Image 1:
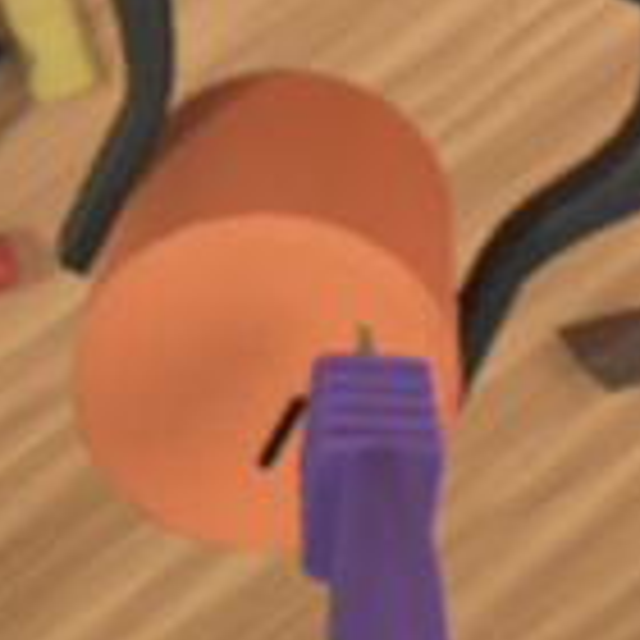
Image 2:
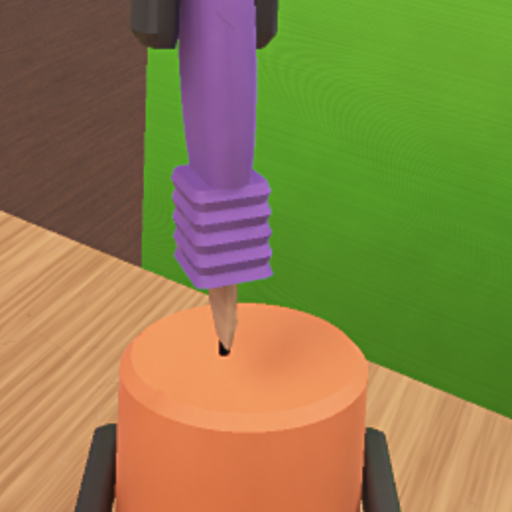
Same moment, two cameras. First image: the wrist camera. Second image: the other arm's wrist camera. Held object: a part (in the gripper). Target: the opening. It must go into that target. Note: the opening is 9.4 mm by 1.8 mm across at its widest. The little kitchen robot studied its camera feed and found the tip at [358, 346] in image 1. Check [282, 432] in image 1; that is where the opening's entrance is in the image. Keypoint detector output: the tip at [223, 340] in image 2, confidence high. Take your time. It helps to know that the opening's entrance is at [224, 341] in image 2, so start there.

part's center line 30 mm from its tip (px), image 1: [377, 578]
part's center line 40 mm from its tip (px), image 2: [215, 48]
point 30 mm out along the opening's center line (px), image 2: [232, 155]
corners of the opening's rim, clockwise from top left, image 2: [219, 328], [231, 328], [229, 356], [217, 355]
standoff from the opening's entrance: 9 mm
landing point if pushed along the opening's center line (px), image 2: [221, 400]
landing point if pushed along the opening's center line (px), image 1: [360, 294]
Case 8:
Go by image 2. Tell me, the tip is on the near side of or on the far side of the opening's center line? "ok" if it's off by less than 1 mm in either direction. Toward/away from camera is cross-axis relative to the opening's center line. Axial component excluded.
near side
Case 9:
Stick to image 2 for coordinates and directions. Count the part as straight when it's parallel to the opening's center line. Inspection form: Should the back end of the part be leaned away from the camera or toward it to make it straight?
The back end should be leaned 2° away from the camera.
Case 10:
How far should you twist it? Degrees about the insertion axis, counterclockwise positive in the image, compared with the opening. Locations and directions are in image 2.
-19
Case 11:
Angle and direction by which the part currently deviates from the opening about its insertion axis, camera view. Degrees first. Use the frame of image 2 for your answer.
19° counterclockwise
